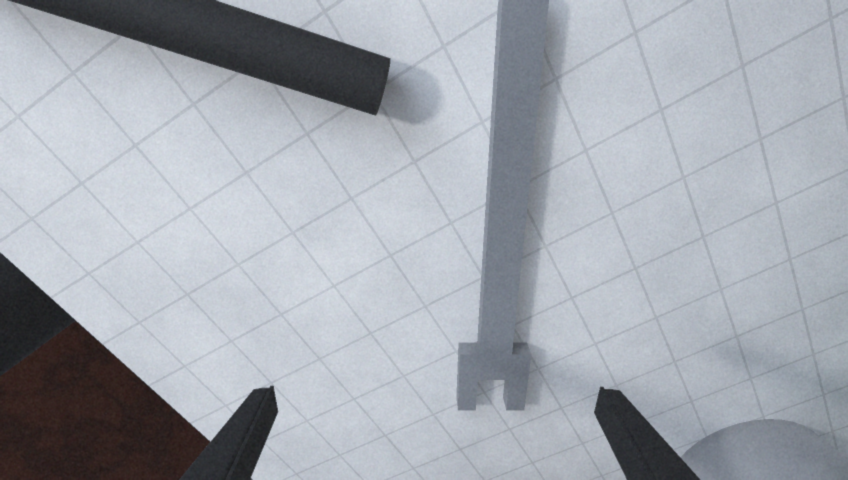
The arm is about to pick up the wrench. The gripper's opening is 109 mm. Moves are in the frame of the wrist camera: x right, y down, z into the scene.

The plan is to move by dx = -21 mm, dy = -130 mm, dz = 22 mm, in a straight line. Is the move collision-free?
No

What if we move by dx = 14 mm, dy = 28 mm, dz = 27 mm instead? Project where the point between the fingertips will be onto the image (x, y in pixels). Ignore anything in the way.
[468, 441]

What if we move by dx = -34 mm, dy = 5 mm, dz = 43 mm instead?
[358, 371]

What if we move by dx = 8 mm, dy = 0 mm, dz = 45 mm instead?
[450, 359]

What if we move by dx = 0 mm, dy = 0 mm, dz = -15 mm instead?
[438, 418]

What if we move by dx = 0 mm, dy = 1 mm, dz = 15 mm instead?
[435, 385]

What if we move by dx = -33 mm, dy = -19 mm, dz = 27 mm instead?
[354, 326]

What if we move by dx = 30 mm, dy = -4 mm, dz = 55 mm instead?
[497, 345]

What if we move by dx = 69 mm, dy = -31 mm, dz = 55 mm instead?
[577, 288]
